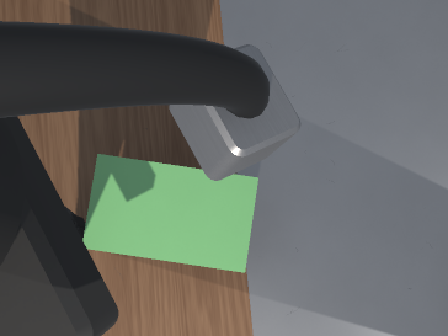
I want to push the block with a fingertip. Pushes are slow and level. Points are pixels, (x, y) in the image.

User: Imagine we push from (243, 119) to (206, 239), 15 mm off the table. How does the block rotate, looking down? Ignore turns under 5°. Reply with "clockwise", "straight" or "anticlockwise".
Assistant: clockwise
